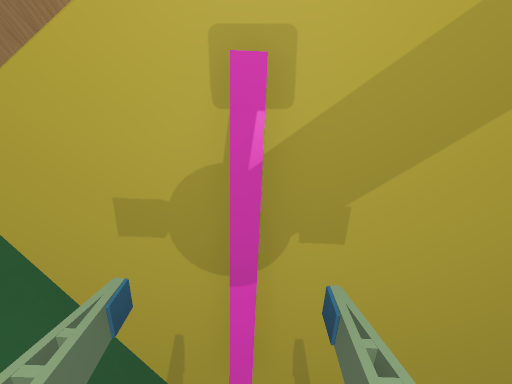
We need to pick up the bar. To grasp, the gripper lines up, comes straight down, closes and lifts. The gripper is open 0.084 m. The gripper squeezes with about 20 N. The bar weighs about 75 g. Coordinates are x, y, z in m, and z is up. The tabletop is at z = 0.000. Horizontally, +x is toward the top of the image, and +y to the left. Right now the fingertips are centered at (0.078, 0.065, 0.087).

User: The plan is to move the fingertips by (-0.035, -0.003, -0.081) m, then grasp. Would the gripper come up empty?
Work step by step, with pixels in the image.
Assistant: Open fingertips: (189, 253) and (298, 257)
Their height above the table: 0.006 m
Way in: clear.
The fingers overlap it by 0.008 m from their tips.
Width at the pads: 0.020 m
Once gripped, the pads press on it head-on.
Weight: about 75 g
Center of mass: (244, 255), 0.001 m horizontally from the middle of where it's gripped
The pads can hold that.
Answer: No.
